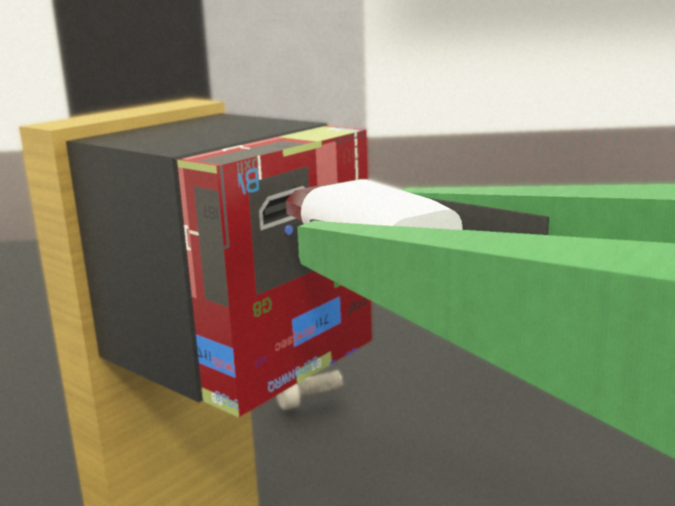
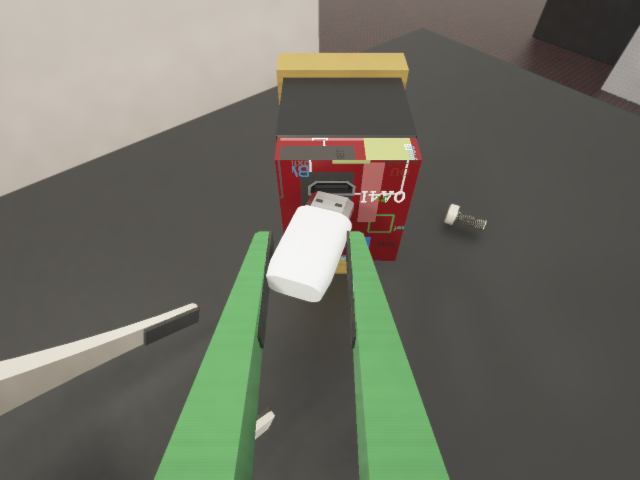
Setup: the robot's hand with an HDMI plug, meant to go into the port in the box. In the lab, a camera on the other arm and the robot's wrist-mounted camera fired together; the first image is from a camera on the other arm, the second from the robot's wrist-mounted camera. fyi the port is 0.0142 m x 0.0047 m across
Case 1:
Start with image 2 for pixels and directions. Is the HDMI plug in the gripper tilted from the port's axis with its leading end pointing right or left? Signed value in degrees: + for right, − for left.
18

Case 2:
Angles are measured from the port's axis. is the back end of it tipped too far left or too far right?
left

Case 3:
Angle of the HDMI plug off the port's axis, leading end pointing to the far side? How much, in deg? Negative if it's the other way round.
1

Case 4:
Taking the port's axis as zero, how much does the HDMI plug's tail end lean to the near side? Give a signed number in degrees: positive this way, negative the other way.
1

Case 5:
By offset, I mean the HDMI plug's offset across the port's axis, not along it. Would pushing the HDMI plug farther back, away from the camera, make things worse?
No

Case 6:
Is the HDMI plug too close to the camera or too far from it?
Too close
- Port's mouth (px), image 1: (286, 206)
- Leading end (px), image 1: (316, 196)
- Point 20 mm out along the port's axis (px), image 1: (362, 220)
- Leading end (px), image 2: (332, 199)
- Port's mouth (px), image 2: (331, 188)
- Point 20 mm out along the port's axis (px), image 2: (332, 233)
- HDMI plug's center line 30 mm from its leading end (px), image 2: (299, 273)
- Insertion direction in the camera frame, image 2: [0.00, -0.77, 0.63]
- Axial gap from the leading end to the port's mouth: 8.3 mm
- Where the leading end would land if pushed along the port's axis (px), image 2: (332, 181)
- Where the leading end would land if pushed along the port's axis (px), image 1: (286, 191)
